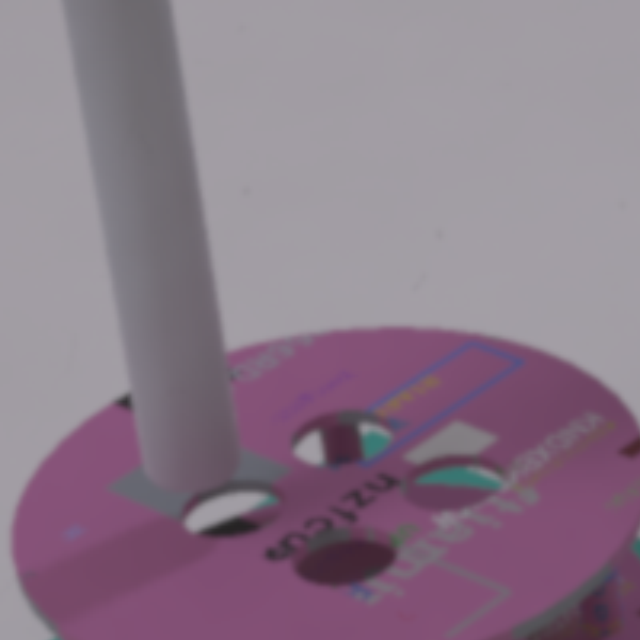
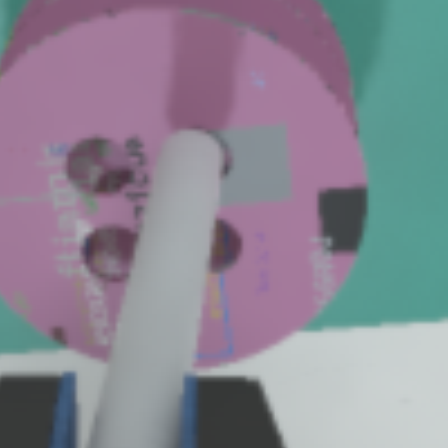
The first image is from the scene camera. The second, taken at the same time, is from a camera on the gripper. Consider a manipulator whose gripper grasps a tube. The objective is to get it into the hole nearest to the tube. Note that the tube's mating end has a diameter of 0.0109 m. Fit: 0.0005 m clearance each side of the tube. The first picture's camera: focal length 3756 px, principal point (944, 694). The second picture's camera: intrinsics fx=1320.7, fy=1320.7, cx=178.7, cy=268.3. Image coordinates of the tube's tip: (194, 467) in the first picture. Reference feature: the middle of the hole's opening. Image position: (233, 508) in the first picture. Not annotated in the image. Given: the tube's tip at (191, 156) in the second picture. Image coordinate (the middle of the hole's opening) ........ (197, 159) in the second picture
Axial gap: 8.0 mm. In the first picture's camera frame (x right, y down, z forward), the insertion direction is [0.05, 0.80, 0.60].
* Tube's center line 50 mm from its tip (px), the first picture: (127, 69)
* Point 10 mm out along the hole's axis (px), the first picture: (219, 433)
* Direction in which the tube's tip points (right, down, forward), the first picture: [0.01, 0.78, 0.62]
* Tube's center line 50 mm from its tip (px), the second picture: (159, 322)
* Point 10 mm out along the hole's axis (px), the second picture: (195, 186)
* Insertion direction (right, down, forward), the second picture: [0.05, -0.52, 0.85]
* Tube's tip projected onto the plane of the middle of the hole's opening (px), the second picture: (193, 135)
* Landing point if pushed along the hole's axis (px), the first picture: (206, 527)
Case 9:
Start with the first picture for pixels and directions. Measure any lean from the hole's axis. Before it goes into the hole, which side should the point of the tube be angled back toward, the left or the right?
It should be angled back toward the right.
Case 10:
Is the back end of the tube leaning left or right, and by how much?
Right, 2°
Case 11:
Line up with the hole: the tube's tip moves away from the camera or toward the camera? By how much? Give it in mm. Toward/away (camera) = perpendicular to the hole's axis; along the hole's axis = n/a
Away, 3.0 mm
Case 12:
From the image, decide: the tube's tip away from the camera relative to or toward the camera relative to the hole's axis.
Toward
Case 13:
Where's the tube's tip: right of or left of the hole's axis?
Left
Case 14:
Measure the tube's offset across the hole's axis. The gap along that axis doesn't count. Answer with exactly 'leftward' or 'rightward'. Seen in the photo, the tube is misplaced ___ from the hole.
leftward
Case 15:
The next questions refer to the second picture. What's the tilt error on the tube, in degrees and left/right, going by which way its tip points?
3° right
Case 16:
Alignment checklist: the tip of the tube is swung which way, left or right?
right
